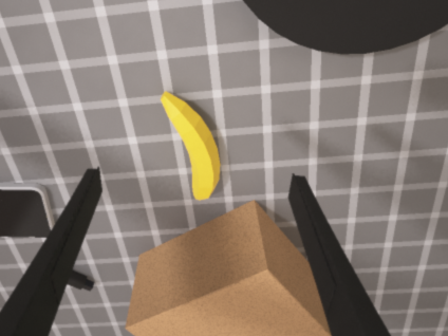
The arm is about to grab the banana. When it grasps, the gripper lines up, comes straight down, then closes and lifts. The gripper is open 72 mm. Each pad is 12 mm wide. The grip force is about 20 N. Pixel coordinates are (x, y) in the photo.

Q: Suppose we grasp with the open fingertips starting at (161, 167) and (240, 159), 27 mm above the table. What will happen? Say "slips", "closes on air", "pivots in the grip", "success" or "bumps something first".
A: closes on air
